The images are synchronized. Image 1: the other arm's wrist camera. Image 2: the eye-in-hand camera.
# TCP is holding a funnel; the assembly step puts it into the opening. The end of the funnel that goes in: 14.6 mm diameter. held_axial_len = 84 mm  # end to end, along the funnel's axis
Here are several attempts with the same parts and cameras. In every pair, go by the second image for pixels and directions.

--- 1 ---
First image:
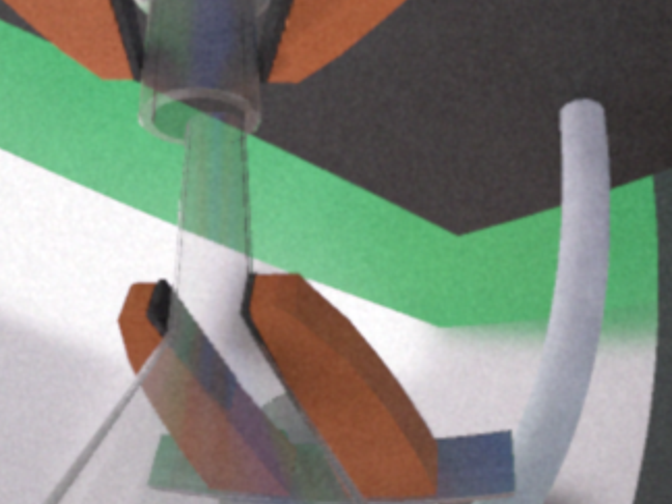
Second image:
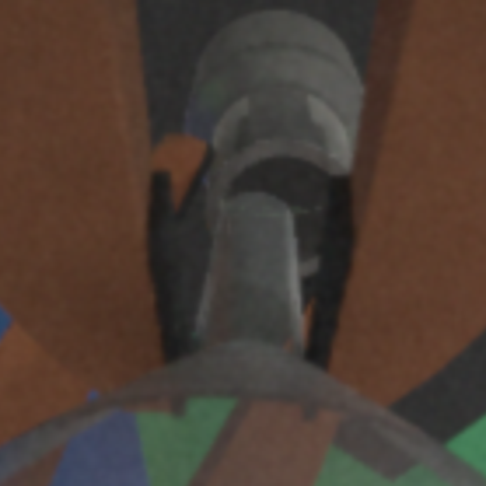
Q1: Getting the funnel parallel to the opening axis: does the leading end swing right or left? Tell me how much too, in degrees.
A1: left, 1°
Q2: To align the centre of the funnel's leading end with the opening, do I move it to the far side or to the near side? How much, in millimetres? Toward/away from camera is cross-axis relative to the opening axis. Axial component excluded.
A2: near side, 0.8 mm
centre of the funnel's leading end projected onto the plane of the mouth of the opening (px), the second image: (255, 217)

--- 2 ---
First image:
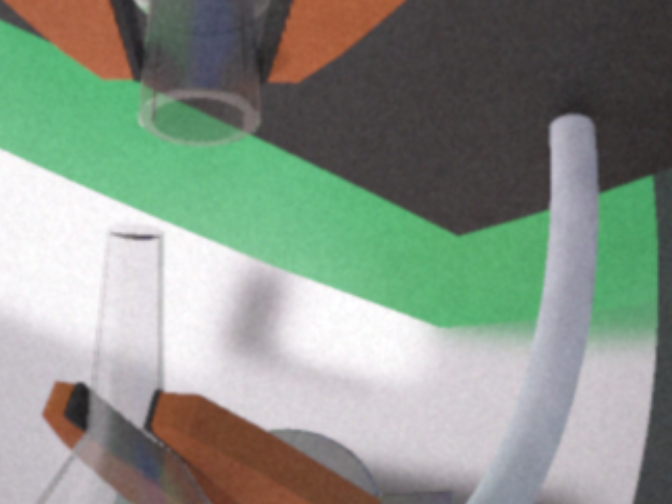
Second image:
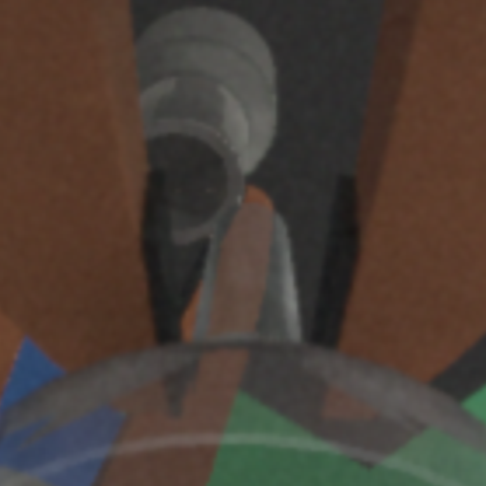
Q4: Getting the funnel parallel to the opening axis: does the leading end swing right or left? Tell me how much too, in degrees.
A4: 0°
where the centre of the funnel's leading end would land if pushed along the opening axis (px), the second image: (251, 183)

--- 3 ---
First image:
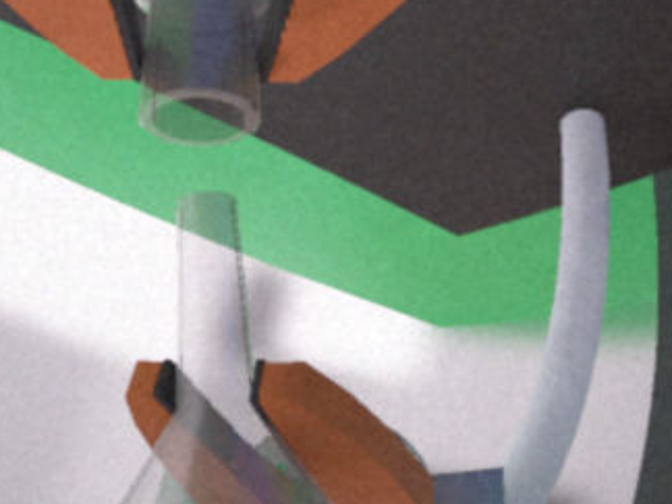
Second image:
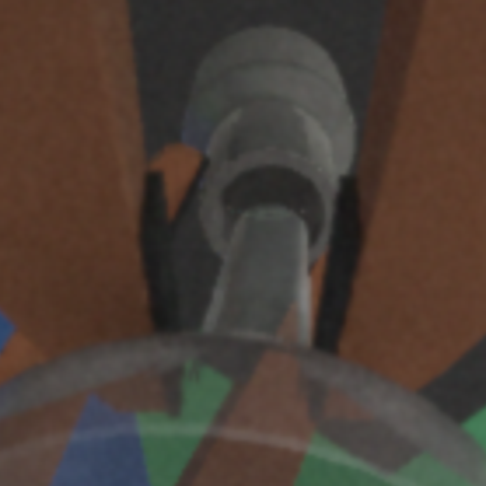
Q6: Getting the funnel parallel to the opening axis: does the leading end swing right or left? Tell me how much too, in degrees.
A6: left, 4°
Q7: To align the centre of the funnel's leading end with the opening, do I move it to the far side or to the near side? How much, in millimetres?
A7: far side, 3.6 mm
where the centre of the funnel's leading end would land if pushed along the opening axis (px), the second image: (269, 197)

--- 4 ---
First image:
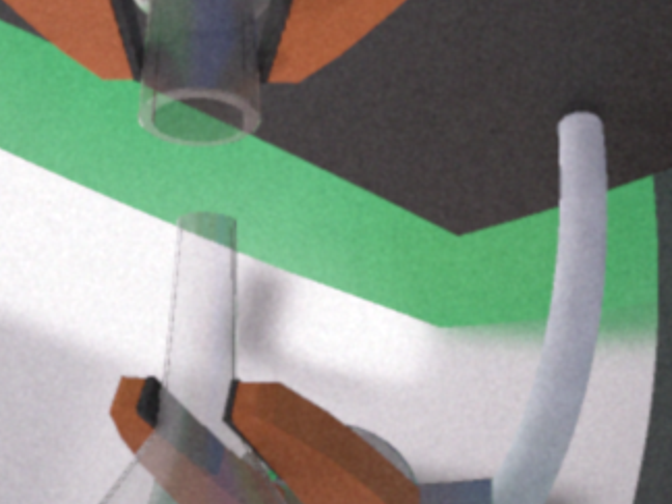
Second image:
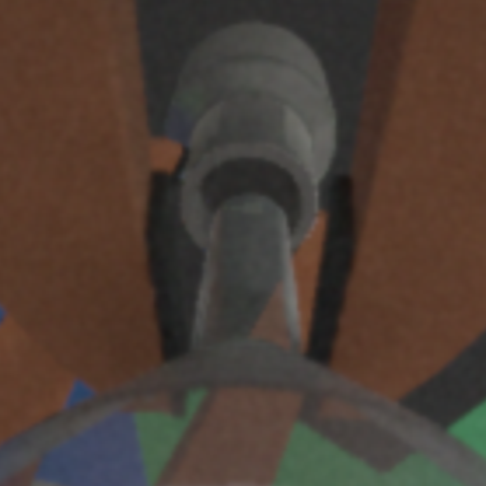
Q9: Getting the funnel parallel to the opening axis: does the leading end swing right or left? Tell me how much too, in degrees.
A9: 0°
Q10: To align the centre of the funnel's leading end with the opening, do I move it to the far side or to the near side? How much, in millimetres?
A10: far side, 5.3 mm
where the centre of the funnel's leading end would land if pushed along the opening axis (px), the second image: (251, 179)

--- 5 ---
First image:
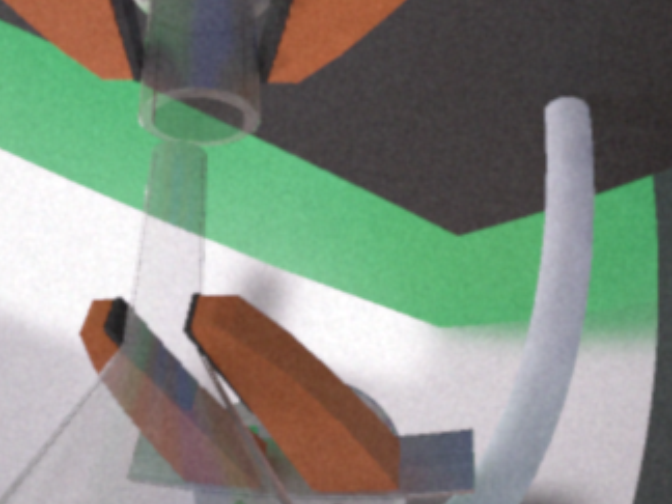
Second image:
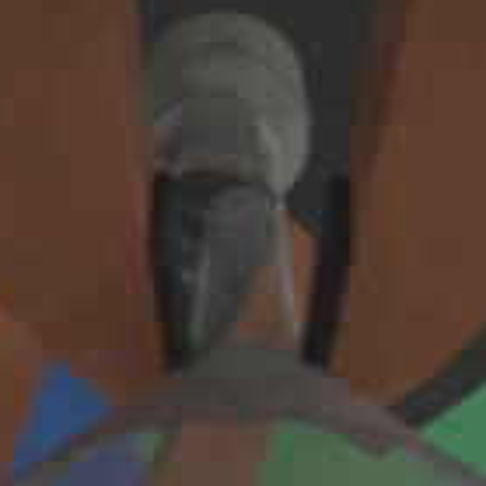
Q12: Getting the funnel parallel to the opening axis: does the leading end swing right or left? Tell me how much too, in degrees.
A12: right, 1°
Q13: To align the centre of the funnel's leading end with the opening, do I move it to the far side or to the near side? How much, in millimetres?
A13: far side, 3.5 mm
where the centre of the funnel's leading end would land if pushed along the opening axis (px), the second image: (244, 205)
